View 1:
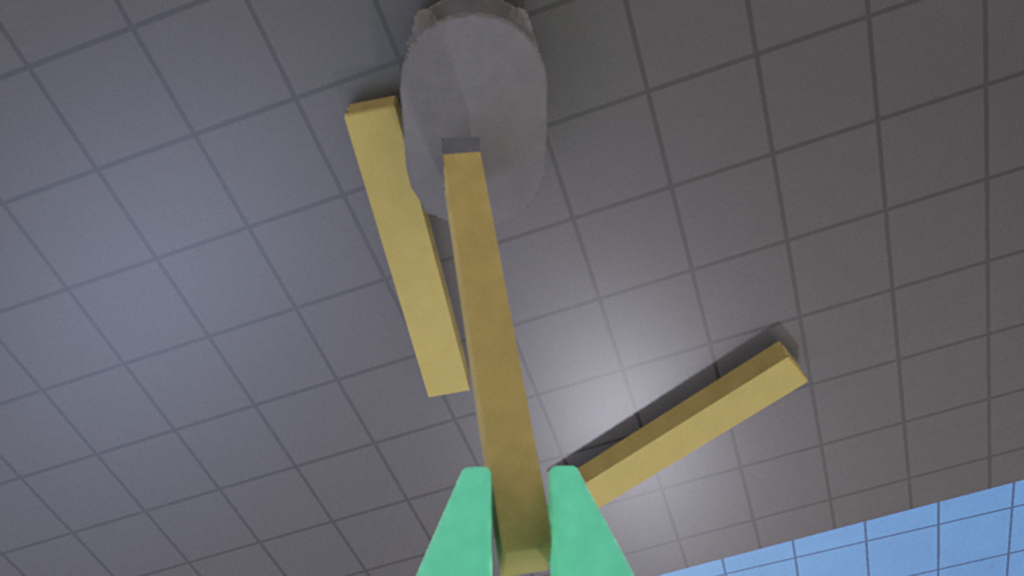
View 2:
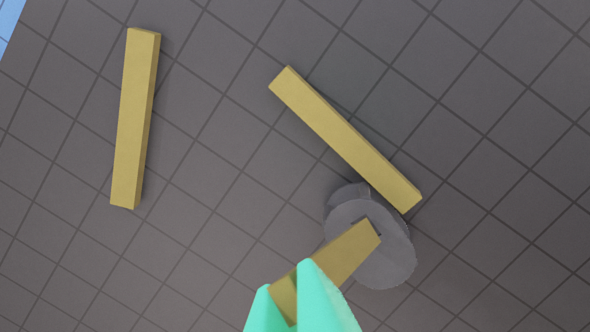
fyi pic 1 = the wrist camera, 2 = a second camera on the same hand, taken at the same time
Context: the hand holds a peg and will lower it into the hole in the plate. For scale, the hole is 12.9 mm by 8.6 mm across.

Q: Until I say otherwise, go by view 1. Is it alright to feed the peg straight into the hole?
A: Not yet. Swing the peg's rear end 6° left and 21° towards the camera, pivoting on its tip. Then slide it straight in.

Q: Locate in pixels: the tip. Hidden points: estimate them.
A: (461,172)

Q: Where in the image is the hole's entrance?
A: (461,164)

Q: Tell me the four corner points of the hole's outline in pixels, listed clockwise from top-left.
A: (442,137), (479,137), (481,189), (444,190)

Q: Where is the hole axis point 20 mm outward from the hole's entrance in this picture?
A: (462,201)

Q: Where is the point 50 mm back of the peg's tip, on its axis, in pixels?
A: (492,357)

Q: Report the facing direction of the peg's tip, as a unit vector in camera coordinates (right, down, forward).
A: [-0.15, -0.79, 0.59]

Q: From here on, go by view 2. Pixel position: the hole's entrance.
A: (366,228)

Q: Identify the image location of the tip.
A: (366,233)

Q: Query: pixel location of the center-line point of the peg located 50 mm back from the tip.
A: (332,263)

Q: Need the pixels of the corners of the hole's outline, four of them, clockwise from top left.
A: (350,223), (365,213), (381,234), (366,244)

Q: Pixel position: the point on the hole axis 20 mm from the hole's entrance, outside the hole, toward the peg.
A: (368,250)

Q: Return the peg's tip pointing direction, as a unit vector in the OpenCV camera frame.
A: [0.39, -0.08, 0.92]

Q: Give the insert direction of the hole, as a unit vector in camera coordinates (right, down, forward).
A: [0.10, -0.32, 0.94]

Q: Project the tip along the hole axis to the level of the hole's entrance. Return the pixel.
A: (366,228)

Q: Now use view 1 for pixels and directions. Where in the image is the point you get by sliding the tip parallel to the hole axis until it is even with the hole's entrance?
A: (461,164)
